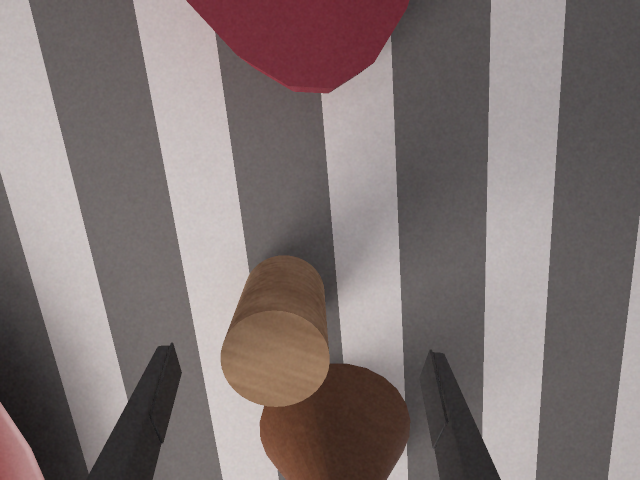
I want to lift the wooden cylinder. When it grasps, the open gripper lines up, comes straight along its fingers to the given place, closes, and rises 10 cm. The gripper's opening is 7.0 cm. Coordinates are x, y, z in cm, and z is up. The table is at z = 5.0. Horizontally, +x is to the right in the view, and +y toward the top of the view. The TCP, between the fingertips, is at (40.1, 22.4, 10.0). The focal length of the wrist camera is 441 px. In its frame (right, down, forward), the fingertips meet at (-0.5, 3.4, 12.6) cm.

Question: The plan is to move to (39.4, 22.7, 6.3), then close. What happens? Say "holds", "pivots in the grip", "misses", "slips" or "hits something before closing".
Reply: holds

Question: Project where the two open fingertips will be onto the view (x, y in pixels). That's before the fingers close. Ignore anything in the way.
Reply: (186, 297) and (380, 302)

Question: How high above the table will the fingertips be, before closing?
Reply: 1.3 cm

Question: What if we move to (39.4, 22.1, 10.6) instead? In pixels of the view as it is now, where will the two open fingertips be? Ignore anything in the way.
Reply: (143, 381) and (401, 387)

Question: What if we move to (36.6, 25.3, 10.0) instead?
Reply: (33, 262) and (300, 270)

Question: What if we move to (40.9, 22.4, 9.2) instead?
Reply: (211, 344) and (443, 350)

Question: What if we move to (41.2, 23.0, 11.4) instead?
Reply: (203, 368) and (482, 374)
